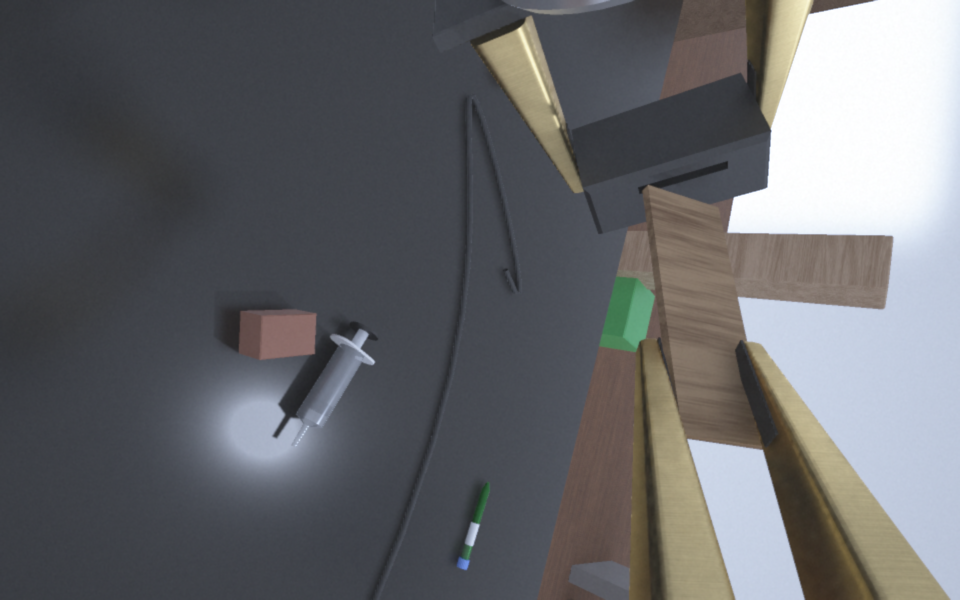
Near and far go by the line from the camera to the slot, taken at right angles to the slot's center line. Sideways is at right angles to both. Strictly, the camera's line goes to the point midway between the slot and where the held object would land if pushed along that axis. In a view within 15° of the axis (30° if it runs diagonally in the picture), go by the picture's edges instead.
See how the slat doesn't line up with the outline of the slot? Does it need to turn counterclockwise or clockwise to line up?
counterclockwise

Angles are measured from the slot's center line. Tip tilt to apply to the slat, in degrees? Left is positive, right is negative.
+7°

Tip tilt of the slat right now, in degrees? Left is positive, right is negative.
-7°

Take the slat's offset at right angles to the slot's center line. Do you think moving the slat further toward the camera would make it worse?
No

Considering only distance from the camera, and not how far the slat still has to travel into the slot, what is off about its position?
It is too far from the camera

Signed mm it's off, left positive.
2.6 mm

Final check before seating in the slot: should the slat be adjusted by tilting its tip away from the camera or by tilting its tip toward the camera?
It should be adjusted by tilting its tip 3° away from the camera.

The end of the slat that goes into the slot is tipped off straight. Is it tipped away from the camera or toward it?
toward

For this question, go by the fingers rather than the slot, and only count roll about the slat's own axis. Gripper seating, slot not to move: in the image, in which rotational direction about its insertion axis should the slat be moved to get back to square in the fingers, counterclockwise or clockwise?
Counterclockwise
